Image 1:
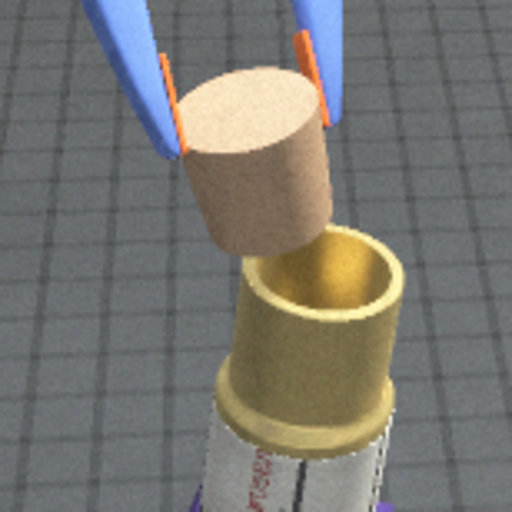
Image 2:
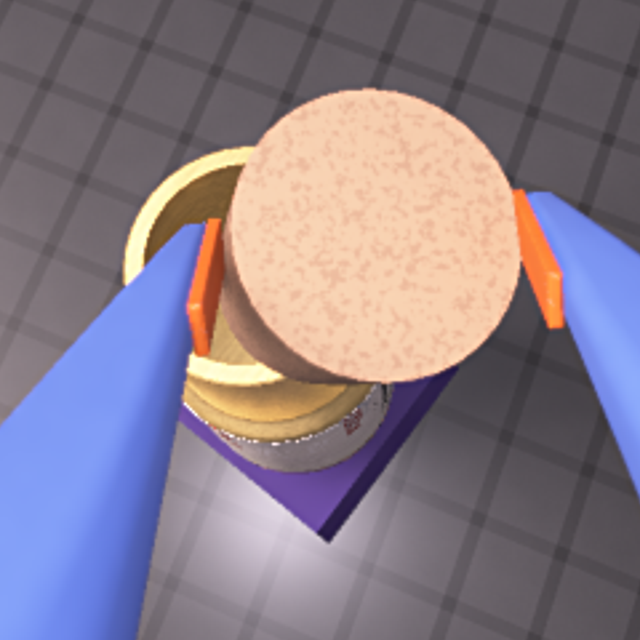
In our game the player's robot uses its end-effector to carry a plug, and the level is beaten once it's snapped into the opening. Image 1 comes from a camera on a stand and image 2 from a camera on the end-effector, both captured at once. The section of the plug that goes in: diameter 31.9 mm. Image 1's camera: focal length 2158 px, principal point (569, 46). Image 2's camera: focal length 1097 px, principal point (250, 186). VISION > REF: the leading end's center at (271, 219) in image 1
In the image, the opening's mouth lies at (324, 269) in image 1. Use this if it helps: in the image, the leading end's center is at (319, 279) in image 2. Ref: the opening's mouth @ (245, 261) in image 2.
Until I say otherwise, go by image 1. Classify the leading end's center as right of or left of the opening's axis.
left

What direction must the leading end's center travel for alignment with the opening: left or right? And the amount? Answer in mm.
right, 14 mm

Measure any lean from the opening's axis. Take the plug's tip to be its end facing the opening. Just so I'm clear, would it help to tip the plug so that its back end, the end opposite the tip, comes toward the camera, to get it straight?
No

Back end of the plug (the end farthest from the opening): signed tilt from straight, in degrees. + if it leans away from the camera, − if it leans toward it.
-2.7°

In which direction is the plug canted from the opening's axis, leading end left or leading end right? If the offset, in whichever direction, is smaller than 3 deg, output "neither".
right

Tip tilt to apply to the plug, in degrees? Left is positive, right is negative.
+17.2°

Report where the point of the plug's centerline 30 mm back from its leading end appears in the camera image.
(245, 114)

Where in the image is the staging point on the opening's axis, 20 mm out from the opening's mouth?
(334, 200)

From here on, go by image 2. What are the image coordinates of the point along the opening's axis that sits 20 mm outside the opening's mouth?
(226, 218)

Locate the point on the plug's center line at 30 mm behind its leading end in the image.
(376, 233)

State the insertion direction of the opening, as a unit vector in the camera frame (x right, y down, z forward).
[0.13, 0.36, 0.93]

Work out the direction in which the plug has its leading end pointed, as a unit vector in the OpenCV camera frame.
[-0.15, 0.25, 0.95]

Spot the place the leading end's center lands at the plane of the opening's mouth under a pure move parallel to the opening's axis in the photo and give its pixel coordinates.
(325, 301)

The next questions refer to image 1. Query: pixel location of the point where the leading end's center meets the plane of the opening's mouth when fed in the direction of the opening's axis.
(265, 261)
